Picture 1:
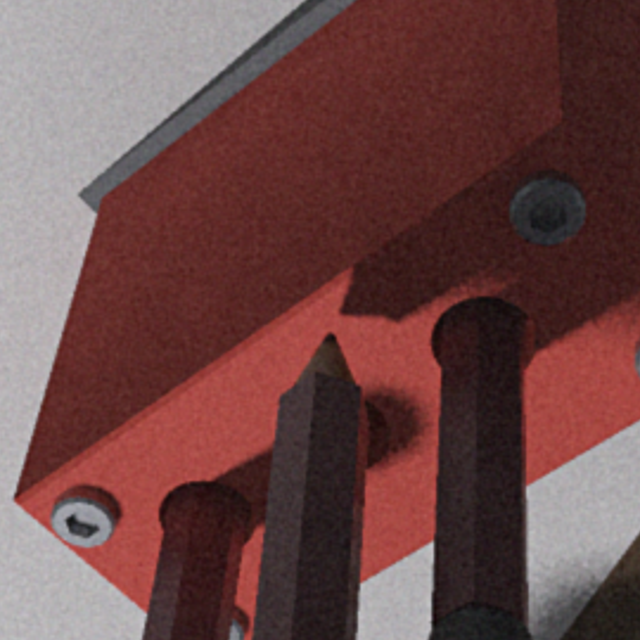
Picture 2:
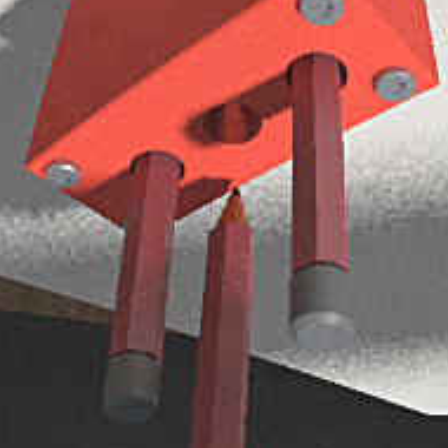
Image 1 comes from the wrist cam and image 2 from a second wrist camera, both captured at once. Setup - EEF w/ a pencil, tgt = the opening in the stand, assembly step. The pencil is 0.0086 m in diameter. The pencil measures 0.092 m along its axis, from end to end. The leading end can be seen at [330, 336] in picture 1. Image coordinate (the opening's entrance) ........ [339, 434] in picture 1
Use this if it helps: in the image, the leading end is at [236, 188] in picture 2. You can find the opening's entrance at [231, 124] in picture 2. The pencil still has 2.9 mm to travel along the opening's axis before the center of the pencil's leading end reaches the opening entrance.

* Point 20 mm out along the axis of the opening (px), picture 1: [325, 565]
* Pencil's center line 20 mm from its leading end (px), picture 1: [319, 468]
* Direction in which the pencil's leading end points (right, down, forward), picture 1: [0.02, -0.71, 0.70]
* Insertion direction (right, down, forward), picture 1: [0.04, -0.71, 0.70]
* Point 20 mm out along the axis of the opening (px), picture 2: [226, 210]
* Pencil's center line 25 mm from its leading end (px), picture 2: [227, 298]
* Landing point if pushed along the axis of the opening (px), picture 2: [236, 176]
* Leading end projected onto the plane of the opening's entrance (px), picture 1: [332, 318]

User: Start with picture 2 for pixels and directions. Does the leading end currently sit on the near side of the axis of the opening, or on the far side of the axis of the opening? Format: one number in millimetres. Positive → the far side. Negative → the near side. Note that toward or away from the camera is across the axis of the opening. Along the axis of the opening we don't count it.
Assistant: 13.7

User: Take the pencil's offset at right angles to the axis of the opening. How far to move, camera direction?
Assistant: 13.7 mm toward the camera.

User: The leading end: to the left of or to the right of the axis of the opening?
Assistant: Right

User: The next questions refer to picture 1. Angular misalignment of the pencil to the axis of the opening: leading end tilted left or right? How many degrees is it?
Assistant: 1 deg left

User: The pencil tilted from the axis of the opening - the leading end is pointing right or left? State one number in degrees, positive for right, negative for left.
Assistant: -1

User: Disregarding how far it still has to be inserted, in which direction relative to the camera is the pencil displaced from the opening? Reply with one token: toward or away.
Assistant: toward

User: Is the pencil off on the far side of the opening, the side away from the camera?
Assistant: No
